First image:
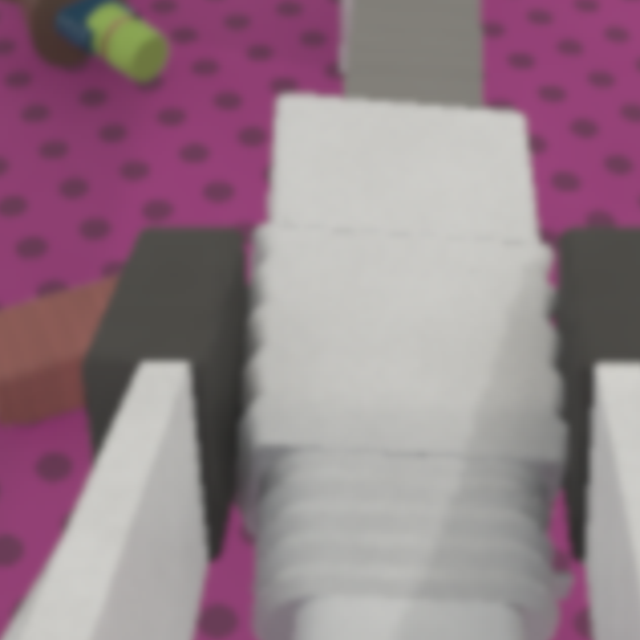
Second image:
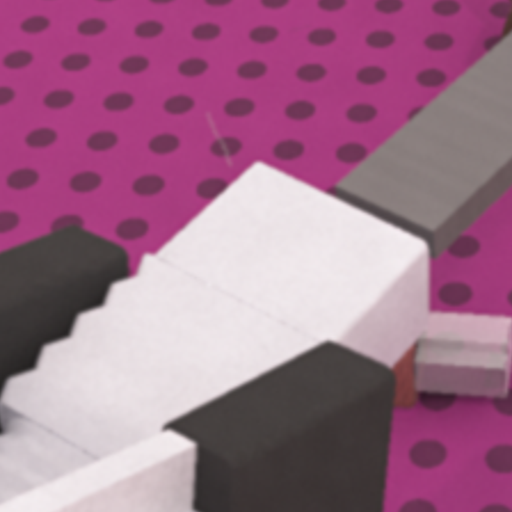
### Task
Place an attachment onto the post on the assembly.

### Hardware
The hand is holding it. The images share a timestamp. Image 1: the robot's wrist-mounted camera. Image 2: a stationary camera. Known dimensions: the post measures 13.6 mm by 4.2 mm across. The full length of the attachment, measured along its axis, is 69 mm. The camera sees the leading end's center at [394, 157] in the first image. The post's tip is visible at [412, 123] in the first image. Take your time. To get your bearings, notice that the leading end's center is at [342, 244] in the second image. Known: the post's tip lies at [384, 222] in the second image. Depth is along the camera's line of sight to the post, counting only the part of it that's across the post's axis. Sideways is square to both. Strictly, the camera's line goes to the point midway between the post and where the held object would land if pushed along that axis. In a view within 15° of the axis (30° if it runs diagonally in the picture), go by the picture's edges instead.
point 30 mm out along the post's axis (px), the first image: [405, 350]
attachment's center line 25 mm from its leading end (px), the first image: [398, 355]
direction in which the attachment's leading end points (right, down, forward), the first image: [-0.04, -0.67, 0.74]
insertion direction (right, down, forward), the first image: [0.00, -0.65, 0.76]
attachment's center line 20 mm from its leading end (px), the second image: [226, 360]
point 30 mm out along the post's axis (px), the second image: [201, 389]
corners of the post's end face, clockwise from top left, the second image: [335, 185], [433, 231], [435, 259], [337, 213]
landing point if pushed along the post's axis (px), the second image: [373, 216]
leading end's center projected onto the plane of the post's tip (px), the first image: [396, 121]

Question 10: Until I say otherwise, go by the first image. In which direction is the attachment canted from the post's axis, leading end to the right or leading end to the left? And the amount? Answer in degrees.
left, 2°

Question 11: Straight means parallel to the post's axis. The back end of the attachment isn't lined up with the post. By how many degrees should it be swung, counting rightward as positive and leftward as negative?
-2°

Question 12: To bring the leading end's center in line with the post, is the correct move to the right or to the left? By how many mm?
right, 1.6 mm

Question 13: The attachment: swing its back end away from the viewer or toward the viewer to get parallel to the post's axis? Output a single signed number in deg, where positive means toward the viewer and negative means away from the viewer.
1

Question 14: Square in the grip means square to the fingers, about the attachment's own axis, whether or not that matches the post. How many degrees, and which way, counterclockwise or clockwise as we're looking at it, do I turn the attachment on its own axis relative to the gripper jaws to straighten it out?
8 degrees counterclockwise

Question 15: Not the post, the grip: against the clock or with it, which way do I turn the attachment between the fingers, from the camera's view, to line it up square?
against

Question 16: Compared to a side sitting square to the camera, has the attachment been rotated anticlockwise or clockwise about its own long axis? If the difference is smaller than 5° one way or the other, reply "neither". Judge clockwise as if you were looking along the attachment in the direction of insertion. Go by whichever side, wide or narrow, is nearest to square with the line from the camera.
clockwise

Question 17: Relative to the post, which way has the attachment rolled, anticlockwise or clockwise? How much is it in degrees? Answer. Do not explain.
clockwise, 4°

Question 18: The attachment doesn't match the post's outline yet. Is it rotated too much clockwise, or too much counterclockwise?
It's rotated too much clockwise.
